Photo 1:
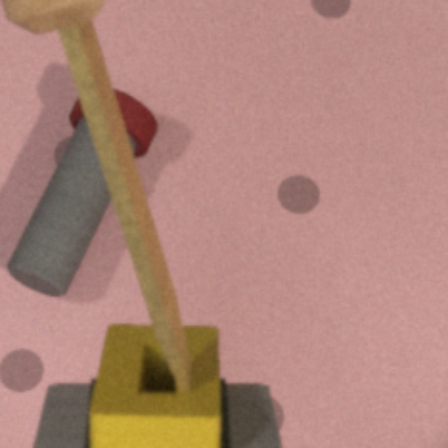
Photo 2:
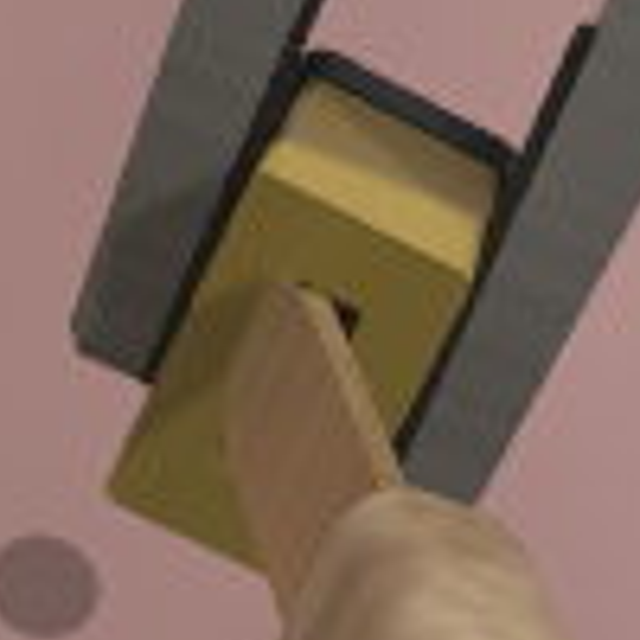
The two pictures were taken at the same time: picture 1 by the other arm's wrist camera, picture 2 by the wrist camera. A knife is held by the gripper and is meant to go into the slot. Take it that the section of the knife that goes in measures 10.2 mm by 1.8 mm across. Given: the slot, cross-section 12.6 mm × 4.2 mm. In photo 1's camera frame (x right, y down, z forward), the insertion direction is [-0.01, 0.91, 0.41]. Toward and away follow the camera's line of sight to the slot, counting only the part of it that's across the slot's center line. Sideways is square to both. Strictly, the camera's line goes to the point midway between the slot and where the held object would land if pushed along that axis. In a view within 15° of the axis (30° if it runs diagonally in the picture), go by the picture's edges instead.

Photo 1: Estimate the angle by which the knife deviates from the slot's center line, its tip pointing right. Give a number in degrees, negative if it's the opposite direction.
16

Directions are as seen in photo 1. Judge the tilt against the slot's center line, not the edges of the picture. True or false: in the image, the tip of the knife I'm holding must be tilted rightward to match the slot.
False

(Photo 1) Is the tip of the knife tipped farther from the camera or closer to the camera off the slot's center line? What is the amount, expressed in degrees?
farther, 1 degree

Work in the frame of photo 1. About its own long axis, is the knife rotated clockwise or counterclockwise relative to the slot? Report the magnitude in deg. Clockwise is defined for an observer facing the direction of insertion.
0 degrees

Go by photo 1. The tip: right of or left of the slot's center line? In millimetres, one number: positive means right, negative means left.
3.1

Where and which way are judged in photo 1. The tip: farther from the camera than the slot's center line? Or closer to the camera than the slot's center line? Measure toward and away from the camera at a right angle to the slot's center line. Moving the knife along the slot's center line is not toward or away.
closer

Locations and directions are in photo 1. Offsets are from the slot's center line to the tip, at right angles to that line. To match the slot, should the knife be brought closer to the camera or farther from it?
Farther
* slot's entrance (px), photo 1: (159, 366)
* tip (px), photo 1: (186, 377)
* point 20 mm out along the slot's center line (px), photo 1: (160, 204)
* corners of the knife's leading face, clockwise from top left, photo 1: (183, 366), (190, 364), (189, 390), (181, 392)
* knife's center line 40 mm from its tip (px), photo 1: (78, 34)
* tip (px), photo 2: (257, 319)
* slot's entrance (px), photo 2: (284, 389)
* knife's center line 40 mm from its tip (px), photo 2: (367, 621)
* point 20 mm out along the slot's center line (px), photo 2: (238, 496)
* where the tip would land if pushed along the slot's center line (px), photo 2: (258, 318)
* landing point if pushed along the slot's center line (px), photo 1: (186, 380)

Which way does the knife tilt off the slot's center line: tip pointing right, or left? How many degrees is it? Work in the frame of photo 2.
left, 16 degrees

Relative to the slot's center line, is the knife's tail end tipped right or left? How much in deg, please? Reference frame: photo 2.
right, 16 degrees
